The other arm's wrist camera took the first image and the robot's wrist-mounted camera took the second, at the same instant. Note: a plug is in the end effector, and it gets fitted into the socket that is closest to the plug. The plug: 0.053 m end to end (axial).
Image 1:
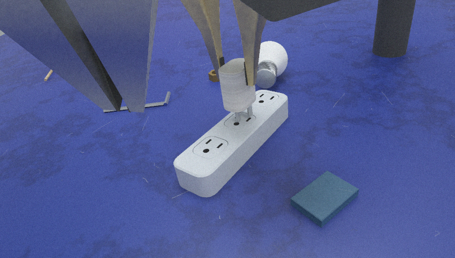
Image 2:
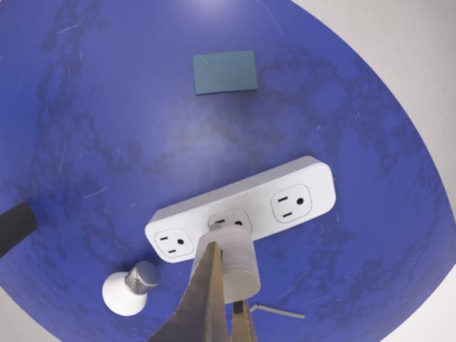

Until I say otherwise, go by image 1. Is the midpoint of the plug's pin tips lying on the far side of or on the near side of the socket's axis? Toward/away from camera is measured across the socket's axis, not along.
Far side
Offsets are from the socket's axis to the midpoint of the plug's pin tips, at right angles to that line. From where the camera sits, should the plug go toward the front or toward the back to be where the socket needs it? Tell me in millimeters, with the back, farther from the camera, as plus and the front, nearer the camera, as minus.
-2.6 mm
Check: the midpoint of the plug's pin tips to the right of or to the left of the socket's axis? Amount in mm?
Right, 2.2 mm
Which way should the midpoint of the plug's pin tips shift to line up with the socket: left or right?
Left
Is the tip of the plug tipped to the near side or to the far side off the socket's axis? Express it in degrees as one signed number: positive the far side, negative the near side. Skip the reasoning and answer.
0
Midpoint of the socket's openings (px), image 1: (240, 120)
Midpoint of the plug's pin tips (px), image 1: (242, 117)
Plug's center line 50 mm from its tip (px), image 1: (236, 68)
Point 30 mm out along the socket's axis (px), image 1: (236, 92)
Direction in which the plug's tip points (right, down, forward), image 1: [0.12, 0.83, 0.55]
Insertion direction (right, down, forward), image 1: [0.12, 0.82, 0.55]
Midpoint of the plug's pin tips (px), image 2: (225, 229)
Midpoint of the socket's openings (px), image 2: (230, 226)
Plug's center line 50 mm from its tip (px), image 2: (224, 285)
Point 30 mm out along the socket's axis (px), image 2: (230, 255)
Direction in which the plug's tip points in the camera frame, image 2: [0.00, -0.27, 0.96]
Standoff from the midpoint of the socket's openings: 1.4 mm
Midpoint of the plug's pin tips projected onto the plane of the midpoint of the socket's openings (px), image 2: (225, 228)
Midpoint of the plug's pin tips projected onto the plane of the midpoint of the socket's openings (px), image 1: (242, 118)
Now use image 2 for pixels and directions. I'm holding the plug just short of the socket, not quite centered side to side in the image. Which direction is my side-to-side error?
Leftward.
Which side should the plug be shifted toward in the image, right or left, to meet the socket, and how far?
Right, 3.3 mm
